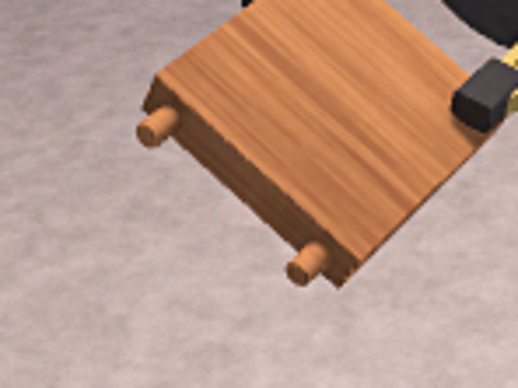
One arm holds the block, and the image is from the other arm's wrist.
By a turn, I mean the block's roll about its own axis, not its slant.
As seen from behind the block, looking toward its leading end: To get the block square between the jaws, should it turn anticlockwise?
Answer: no
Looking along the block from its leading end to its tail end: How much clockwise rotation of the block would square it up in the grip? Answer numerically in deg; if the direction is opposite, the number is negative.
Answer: -18
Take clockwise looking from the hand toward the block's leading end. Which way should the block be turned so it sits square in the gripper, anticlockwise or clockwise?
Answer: clockwise
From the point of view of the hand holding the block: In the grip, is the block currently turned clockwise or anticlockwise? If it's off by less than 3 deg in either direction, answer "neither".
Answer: anticlockwise
